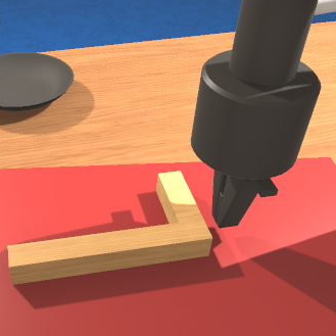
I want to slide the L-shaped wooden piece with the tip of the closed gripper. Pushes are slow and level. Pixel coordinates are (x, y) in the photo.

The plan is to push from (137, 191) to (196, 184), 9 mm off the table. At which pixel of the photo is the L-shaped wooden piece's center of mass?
(131, 236)

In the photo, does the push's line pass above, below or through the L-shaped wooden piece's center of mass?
Above it

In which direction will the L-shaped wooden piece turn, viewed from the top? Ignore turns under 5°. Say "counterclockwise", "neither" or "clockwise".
clockwise
